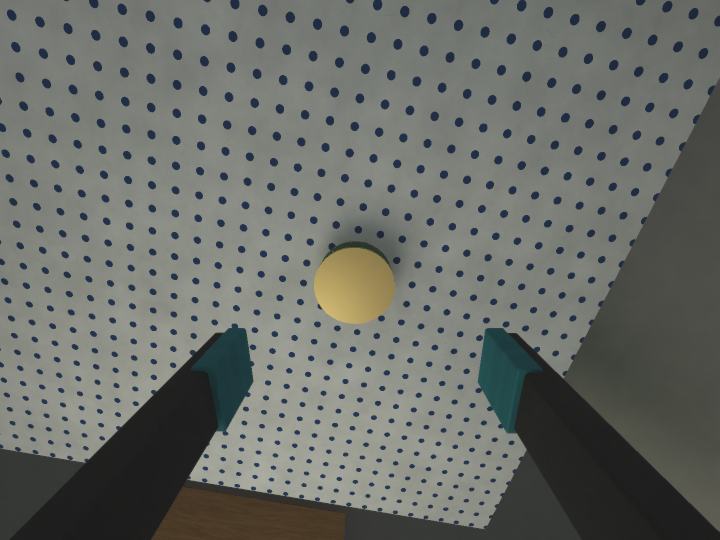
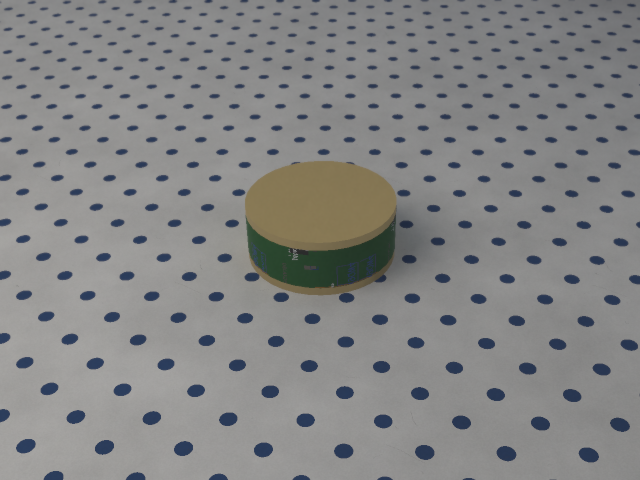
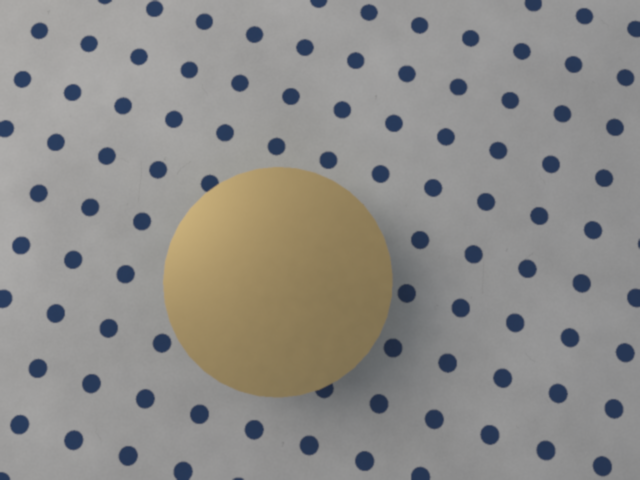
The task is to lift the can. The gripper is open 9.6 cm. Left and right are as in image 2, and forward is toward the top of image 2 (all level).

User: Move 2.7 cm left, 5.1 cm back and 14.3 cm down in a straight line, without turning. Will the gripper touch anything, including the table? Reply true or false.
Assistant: false
